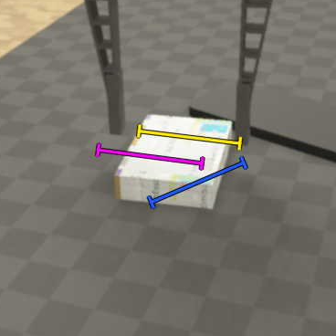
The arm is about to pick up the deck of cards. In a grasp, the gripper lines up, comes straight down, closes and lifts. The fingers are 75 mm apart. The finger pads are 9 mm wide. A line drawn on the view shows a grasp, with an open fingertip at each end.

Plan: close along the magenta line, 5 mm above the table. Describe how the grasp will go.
A finger hits the deck of cards on the way in.
